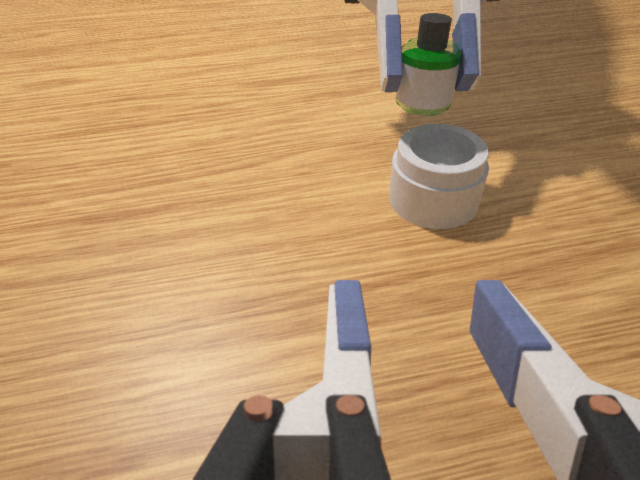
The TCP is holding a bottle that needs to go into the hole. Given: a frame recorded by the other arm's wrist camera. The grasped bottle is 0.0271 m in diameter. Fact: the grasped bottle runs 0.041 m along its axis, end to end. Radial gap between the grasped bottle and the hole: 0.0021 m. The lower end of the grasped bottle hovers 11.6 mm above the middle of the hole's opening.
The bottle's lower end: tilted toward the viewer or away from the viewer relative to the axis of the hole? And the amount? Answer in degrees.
Toward, 2°

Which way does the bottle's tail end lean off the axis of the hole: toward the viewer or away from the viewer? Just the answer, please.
Away

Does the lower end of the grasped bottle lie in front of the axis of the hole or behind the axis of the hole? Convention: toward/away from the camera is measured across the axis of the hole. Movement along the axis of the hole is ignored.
Behind

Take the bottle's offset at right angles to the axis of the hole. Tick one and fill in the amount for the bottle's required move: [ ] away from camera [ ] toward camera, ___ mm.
Toward camera, 16.6 mm

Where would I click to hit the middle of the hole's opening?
[443, 146]

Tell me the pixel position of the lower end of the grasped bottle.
[422, 104]

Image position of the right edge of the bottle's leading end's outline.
[446, 107]

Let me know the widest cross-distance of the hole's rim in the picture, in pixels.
67 px

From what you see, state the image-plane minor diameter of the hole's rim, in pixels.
36 px

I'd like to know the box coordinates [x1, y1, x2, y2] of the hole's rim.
[410, 129, 476, 165]

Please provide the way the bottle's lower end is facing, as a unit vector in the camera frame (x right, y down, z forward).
[0.00, 0.74, 0.67]

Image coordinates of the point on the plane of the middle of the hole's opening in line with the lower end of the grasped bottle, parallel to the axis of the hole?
[419, 125]
